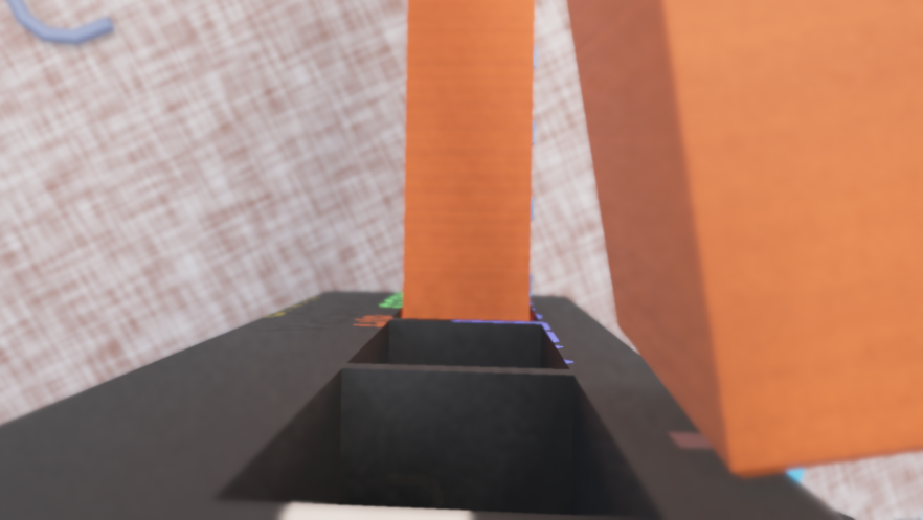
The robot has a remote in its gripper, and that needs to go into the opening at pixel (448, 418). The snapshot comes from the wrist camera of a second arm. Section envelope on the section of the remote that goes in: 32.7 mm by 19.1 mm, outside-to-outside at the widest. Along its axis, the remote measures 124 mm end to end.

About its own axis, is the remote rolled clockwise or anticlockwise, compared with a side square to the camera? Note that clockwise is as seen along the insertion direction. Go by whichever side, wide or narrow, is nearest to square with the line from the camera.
Anticlockwise

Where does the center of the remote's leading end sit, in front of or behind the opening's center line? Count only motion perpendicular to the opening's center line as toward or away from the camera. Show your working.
Tip at x=791, y=368, opening at x=448, y=418
Gap along the axis ≈ 3.7 mm
Pushed straight in, it lands at x=789, y=418
Its miss has a component of 25.4 px away from the viewer
Scale that way ≈ 3.29 px/mm
Offset = 25.4 / 3.29 = 7.7 mm
=> Behind

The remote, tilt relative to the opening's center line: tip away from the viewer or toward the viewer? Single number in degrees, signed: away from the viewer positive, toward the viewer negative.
+8

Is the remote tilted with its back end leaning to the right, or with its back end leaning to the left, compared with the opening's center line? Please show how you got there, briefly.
Tip at x=791, y=368
20 mm back along its center line: x=754, y=97
If it were straight, that would be at x=796, y=95
The difference has a component of 49.6 px to the left
At about 15.05 px/mm, that's 49.6 / 15.05 = 3.3 mm
Its back end leans asin(3.3 / 20) = 9° that way, so its tip points to the right
=> Left
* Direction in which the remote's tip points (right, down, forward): [0.18, 0.98, 0.11]
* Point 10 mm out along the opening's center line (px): x=450, y=279
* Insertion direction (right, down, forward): [-0.02, 1.00, 0.01]
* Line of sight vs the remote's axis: 71°
